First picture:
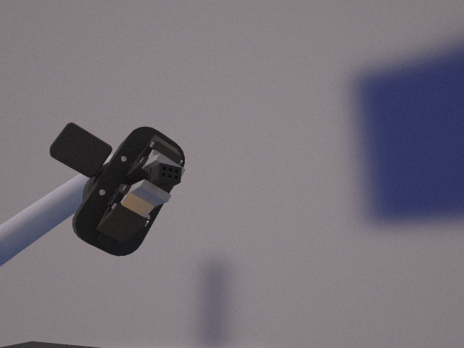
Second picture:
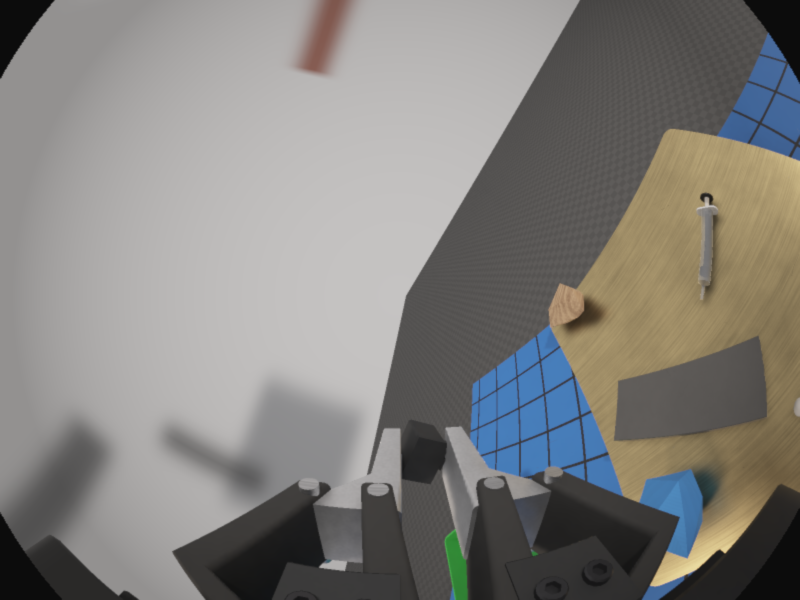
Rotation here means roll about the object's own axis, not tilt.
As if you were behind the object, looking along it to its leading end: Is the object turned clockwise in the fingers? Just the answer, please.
yes

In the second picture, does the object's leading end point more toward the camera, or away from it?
away

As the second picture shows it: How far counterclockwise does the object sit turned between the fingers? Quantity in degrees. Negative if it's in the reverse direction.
-21.1

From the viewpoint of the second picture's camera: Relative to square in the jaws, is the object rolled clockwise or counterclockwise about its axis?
clockwise
